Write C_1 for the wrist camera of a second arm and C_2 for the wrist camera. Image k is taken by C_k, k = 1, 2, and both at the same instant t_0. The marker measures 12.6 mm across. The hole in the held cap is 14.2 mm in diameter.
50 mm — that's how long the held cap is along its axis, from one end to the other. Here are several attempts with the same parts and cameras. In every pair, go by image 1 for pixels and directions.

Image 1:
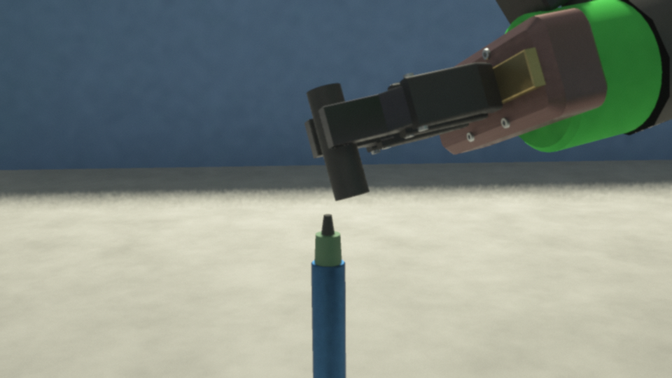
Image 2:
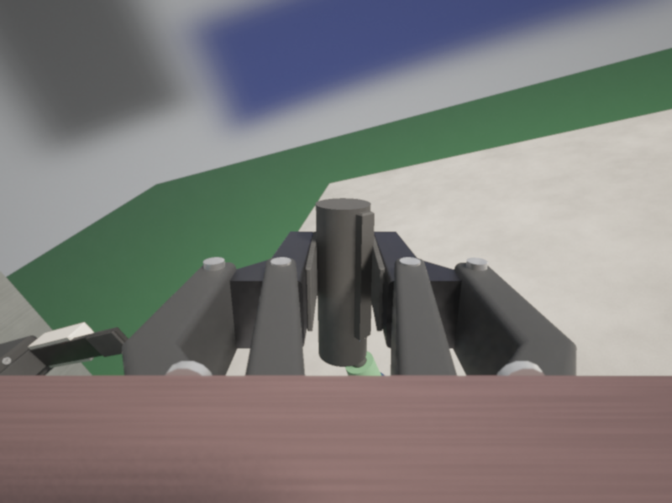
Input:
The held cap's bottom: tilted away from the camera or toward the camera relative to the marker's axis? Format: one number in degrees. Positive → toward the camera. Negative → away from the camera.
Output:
14

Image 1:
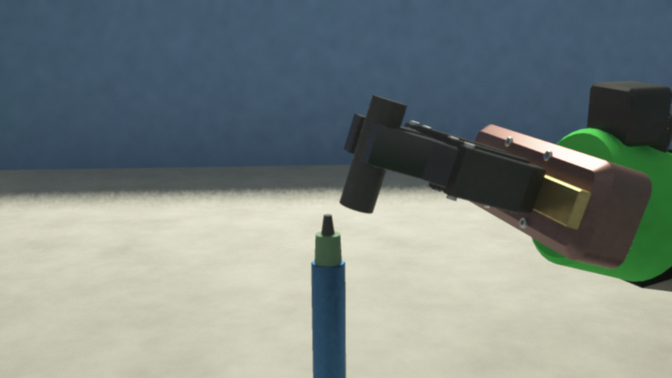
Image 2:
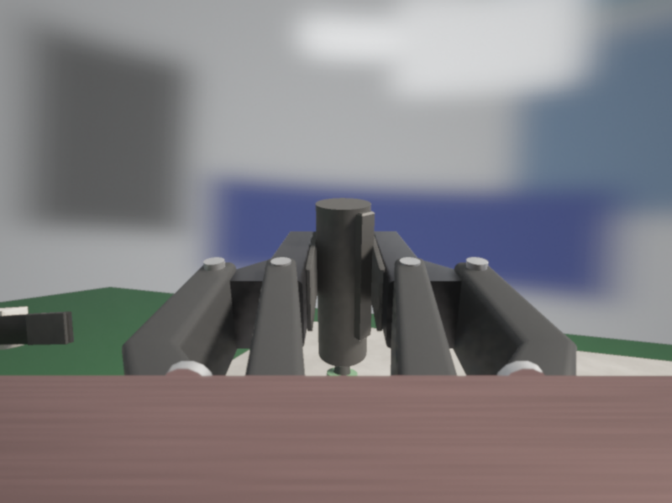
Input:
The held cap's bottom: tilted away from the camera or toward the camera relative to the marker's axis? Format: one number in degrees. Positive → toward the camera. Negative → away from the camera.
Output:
2
